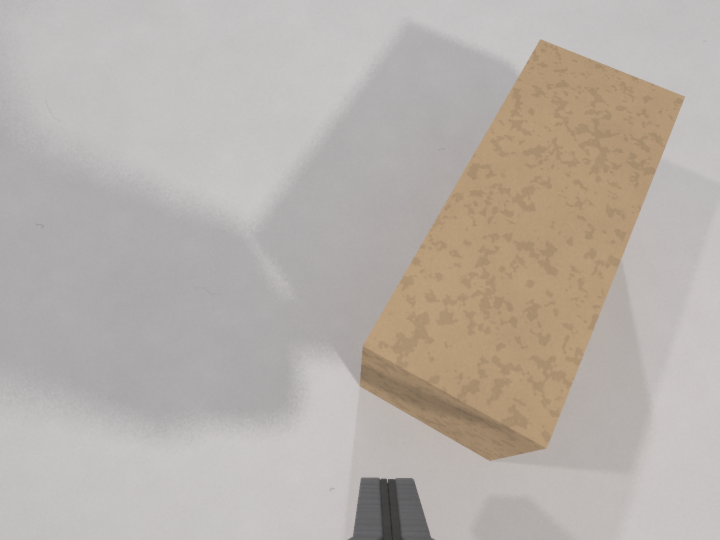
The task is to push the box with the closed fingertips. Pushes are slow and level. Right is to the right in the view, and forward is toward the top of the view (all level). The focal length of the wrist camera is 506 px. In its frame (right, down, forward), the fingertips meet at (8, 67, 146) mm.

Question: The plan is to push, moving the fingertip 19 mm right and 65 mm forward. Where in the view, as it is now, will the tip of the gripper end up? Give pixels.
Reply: (439, 291)

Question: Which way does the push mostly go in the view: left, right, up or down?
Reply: up

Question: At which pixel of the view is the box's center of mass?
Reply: (515, 247)

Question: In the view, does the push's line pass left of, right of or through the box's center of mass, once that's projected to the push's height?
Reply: Left of it

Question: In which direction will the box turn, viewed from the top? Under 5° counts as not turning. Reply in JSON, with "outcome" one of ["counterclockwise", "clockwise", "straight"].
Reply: {"outcome": "clockwise"}
